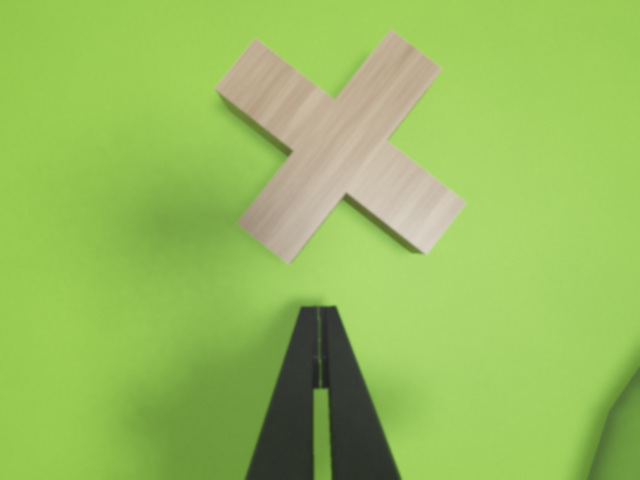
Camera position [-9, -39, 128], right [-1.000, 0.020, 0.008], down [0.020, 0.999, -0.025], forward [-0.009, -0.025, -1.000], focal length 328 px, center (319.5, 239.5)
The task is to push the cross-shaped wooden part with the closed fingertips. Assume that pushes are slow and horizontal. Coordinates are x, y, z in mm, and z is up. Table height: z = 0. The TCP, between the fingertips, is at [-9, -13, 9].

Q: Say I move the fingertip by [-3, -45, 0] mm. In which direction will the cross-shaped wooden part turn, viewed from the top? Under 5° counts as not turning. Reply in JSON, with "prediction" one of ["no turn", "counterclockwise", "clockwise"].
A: {"prediction": "clockwise"}

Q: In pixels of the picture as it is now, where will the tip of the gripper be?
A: [324, 197]

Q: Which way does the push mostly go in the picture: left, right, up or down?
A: up

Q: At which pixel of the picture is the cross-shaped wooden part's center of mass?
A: [338, 153]

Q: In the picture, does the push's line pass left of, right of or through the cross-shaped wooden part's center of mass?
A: Left of it

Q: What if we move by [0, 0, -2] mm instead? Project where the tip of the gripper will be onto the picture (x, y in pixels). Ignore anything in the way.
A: [319, 319]

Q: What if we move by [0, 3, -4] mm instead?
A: [319, 326]
